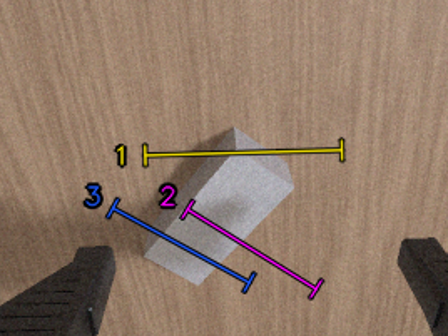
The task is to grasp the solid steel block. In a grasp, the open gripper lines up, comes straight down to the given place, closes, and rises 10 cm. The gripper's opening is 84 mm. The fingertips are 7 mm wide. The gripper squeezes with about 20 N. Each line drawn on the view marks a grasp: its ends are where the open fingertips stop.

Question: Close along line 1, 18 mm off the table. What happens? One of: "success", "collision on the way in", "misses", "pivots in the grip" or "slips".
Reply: slips
